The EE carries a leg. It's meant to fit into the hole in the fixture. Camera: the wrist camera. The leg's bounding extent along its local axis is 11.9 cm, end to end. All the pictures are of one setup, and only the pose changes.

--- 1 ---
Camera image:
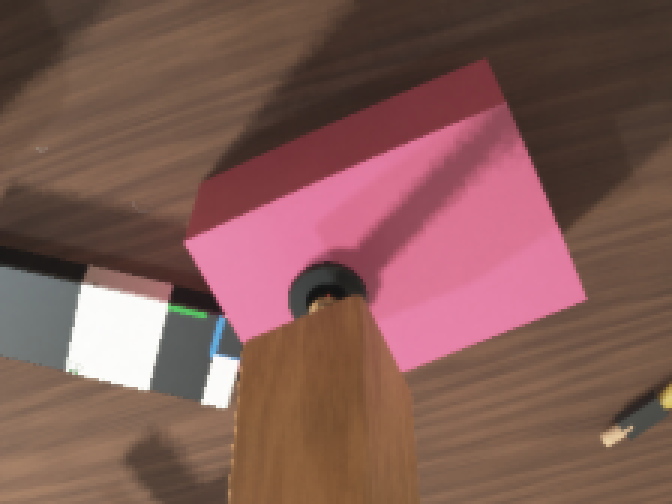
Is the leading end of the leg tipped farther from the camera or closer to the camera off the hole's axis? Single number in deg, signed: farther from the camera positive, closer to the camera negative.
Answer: 0
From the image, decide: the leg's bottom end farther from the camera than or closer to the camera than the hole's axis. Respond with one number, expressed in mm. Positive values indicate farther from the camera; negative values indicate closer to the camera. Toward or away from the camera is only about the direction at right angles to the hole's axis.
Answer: +0.5
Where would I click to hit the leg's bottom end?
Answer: (328, 312)

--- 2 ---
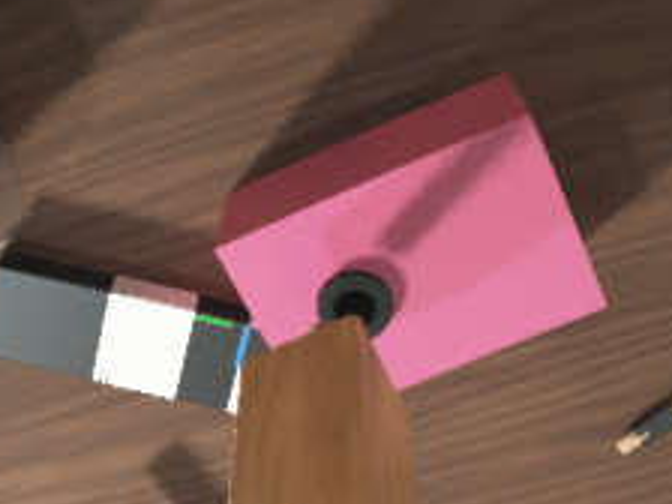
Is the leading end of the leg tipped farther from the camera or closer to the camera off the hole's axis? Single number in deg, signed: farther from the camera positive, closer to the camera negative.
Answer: +2
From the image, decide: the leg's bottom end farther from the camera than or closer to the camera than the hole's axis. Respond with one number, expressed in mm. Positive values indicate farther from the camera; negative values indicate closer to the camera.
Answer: +2.5
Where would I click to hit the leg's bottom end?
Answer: (323, 338)

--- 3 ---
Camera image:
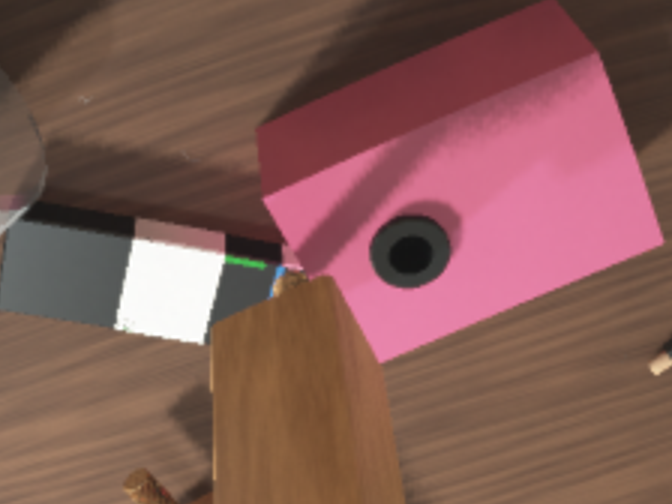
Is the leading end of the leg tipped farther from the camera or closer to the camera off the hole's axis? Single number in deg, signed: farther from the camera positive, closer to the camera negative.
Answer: +3
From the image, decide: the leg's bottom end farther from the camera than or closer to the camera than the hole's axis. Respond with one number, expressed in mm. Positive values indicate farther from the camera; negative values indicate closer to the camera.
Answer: +1.4
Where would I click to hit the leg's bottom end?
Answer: (292, 287)

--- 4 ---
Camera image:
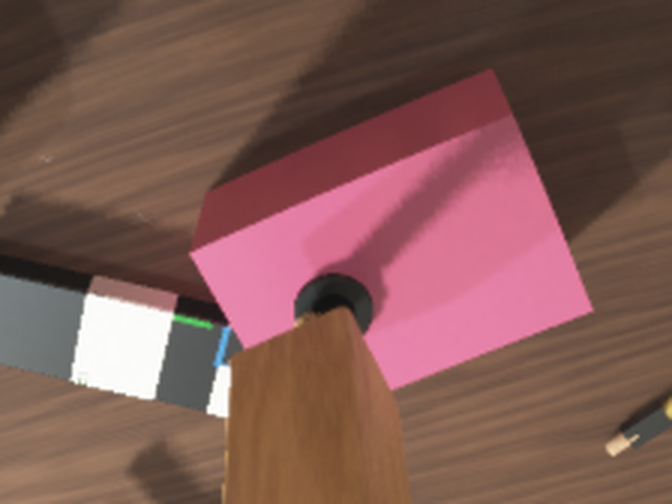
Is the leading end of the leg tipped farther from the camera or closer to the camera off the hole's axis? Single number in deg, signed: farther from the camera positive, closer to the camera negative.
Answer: +2
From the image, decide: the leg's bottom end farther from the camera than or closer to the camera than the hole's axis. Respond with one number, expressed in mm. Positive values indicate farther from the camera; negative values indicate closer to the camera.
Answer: +2.3
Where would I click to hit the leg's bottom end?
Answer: (312, 328)

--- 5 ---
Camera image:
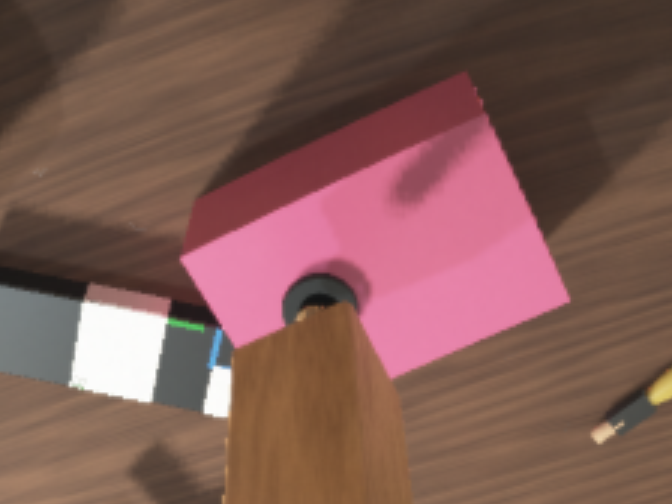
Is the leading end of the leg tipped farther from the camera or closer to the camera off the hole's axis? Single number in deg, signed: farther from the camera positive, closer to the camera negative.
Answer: +1
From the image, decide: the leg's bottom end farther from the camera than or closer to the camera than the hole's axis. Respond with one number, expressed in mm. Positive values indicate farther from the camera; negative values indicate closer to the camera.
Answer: -3.4
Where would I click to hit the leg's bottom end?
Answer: (314, 321)
